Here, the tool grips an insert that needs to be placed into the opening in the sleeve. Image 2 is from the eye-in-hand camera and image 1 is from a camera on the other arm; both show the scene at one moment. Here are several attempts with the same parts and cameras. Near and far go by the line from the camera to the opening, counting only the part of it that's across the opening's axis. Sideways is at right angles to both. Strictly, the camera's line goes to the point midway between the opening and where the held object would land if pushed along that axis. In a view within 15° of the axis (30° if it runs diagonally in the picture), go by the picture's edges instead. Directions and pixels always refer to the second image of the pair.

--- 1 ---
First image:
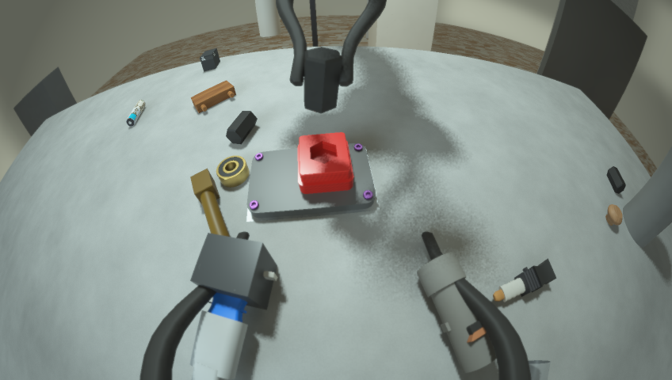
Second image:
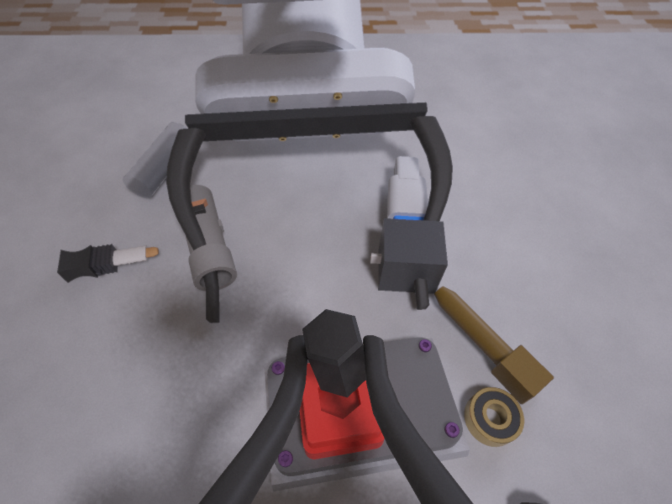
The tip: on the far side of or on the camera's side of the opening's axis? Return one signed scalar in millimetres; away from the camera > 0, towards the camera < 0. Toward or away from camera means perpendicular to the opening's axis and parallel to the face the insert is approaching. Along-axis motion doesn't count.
-4.1

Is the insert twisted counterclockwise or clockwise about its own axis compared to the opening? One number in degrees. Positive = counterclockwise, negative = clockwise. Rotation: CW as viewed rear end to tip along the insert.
3

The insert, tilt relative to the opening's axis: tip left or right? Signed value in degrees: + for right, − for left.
6
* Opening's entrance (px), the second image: (339, 395)

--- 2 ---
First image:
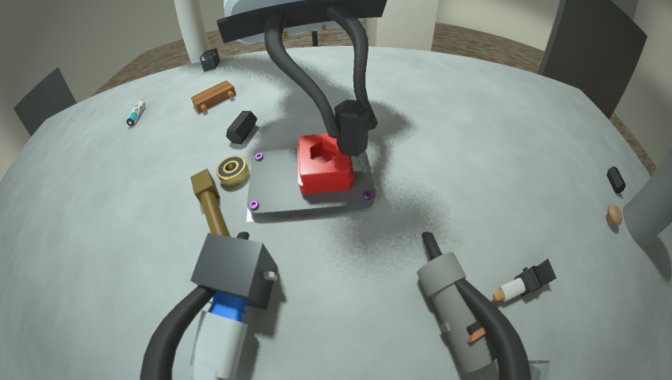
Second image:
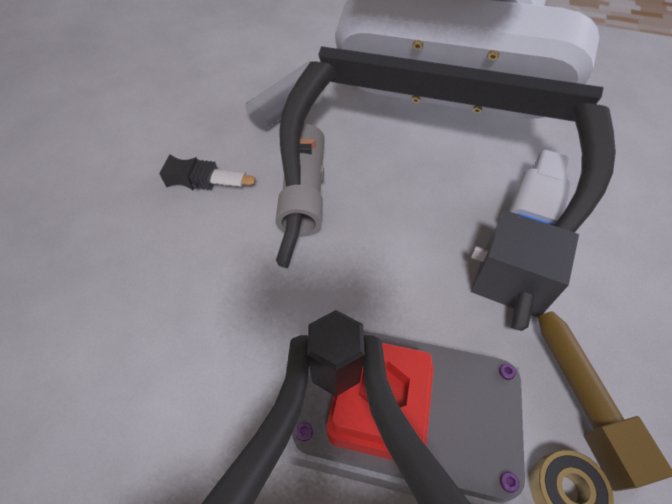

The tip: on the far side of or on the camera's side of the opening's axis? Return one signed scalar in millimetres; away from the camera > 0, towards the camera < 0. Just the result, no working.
2.5

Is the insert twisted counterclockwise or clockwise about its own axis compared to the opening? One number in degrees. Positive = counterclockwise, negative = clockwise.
13

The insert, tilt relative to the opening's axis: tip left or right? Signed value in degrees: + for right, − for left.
-1
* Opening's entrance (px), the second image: (384, 386)

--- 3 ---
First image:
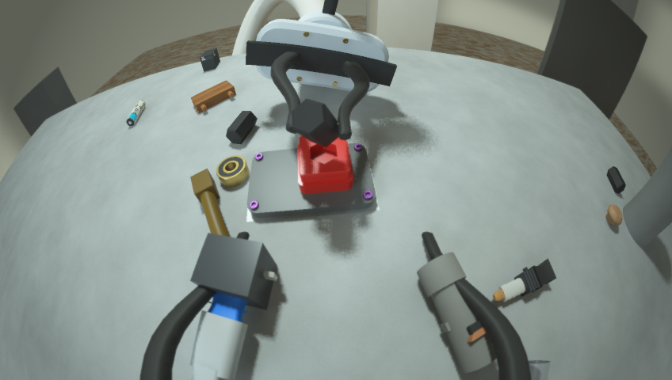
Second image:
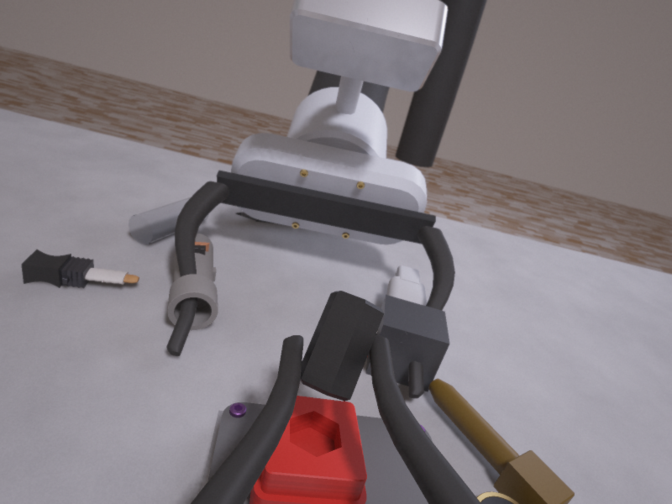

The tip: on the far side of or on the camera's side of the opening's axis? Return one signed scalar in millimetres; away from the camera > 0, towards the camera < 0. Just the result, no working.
-0.4

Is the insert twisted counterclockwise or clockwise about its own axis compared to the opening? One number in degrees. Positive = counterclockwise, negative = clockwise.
-2

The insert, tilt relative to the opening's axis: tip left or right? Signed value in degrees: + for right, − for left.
-7
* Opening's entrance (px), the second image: (315, 432)

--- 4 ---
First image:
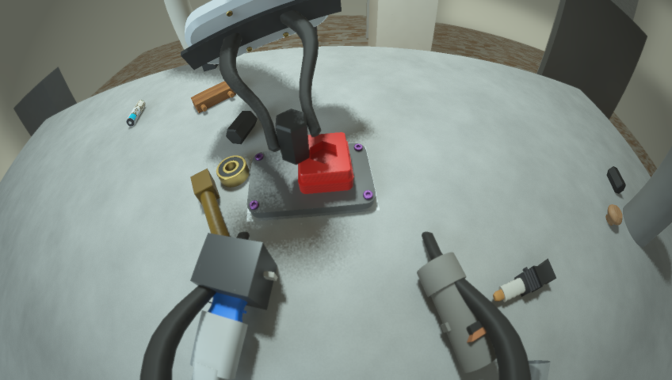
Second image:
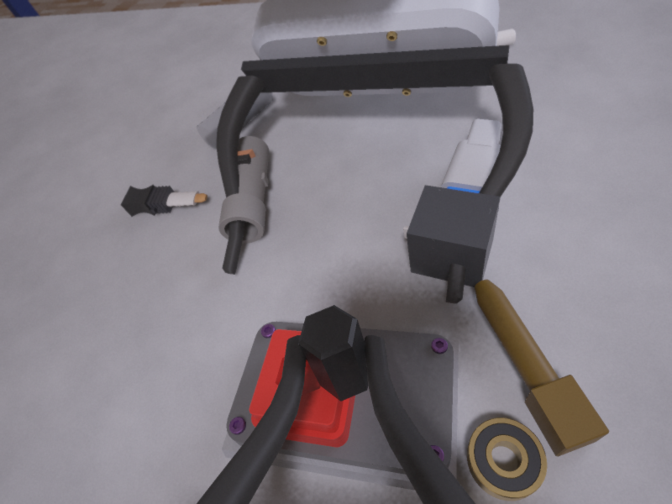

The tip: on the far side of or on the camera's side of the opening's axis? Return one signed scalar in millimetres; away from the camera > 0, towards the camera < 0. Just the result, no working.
-10.0

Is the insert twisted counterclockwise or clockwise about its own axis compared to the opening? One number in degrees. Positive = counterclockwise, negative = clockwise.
0

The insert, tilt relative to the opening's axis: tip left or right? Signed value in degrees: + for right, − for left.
0
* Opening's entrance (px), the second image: (300, 372)

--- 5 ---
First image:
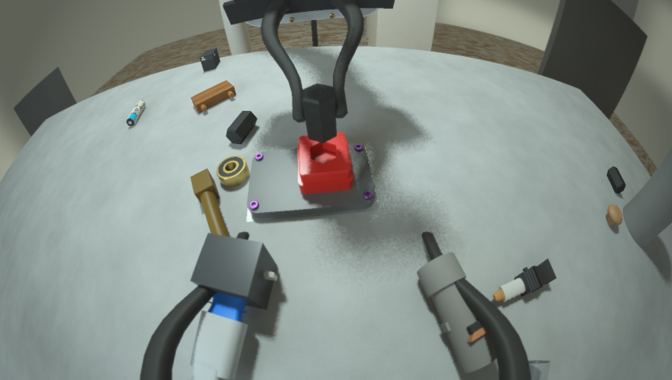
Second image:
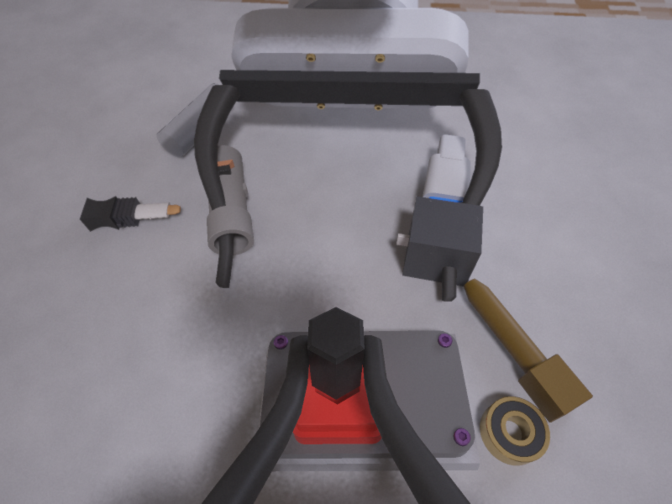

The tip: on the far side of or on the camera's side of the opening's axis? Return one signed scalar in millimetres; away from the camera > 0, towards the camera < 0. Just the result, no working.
-3.4

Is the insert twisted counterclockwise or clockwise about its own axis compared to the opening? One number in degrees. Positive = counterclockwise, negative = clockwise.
0

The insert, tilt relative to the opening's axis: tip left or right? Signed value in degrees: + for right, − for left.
-1
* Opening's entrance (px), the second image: (337, 378)

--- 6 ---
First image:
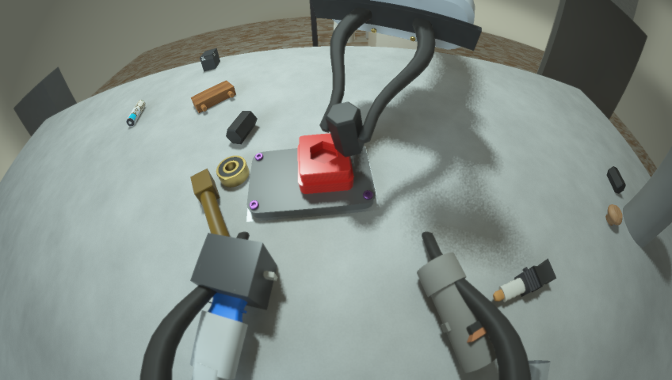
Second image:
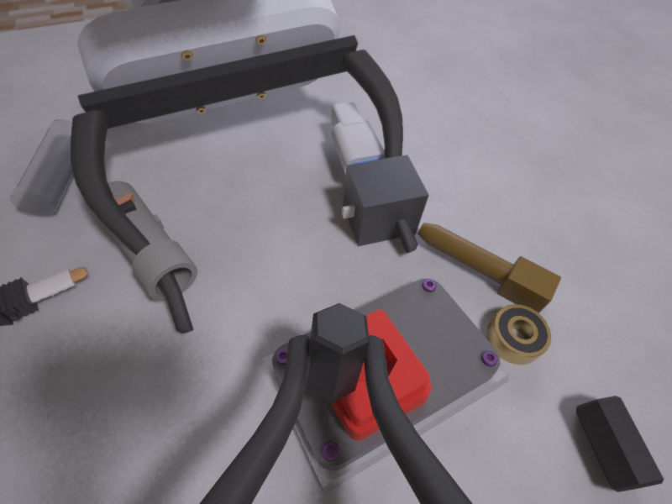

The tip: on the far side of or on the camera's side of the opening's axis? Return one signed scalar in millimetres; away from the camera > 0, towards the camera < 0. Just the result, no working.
-9.8

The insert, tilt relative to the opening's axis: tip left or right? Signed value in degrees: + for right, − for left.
-6
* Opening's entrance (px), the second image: (370, 359)
